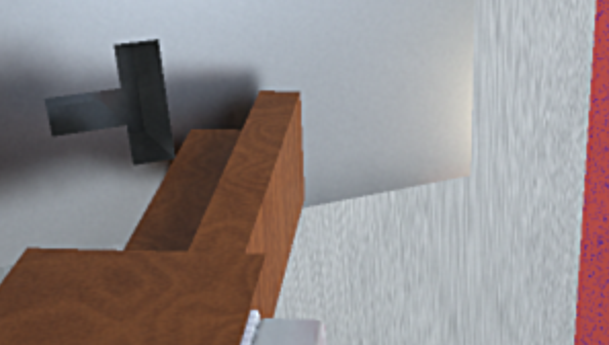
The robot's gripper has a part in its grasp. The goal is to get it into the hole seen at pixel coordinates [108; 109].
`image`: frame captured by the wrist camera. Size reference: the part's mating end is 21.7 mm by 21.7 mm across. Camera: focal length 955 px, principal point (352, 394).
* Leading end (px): (247, 145)
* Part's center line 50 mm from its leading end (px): (196, 268)
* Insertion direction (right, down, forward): [-0.42, -0.44, 0.79]
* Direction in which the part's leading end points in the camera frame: [0.07, -0.59, 0.81]
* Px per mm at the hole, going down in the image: 5.5
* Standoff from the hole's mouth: 5.7 mm
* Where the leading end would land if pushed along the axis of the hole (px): (238, 138)
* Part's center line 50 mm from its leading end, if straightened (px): (355, 222)
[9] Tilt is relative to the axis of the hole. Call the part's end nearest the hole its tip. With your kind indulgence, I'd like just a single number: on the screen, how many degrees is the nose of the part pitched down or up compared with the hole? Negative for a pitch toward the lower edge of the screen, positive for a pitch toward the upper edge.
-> +7°
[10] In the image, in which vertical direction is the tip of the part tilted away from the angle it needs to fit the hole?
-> Up
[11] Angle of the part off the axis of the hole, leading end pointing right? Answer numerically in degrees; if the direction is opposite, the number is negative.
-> 29
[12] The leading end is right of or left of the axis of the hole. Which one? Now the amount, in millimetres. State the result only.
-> Right, 25.0 mm
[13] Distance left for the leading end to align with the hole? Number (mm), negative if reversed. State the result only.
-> 25.0
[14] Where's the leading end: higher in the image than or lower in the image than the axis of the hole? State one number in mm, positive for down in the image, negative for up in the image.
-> 8.2
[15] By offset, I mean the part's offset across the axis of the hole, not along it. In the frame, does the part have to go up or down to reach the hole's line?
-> It has to go up in the frame.
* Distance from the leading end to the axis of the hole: 26.3 mm
